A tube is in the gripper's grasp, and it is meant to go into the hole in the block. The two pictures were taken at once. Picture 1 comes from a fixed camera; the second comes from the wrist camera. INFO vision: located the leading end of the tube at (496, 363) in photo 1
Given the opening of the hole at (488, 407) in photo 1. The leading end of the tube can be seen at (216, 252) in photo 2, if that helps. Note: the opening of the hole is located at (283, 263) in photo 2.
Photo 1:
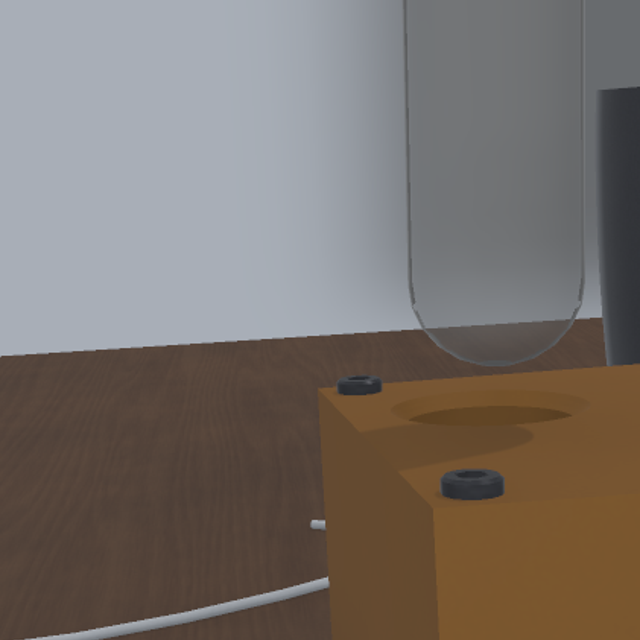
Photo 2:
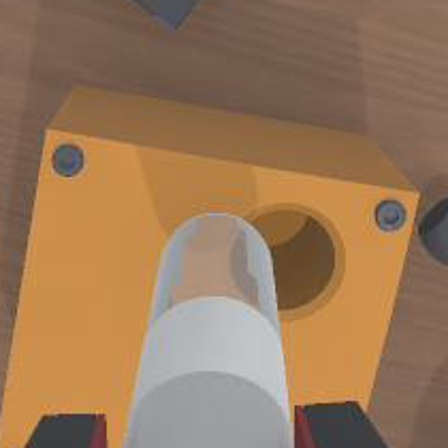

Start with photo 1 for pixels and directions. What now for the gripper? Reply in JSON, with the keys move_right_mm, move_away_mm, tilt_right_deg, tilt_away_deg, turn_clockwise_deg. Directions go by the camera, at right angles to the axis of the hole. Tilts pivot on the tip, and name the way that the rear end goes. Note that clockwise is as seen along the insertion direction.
{"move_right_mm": -1.2, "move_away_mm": 15.3, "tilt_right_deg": -2, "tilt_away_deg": 2, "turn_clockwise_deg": 0}
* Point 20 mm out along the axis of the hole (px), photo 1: (482, 263)
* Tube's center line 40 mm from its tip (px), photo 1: (492, 46)
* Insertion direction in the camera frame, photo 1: [0.08, 0.99, 0.14]
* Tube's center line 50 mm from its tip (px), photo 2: (212, 348)
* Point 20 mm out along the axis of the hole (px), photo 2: (292, 294)
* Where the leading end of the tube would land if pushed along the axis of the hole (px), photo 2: (215, 240)
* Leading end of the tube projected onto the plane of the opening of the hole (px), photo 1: (498, 428)

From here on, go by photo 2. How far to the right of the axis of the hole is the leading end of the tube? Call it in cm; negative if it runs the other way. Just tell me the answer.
-1.29

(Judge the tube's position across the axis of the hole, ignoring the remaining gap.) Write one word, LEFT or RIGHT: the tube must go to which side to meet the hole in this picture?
RIGHT
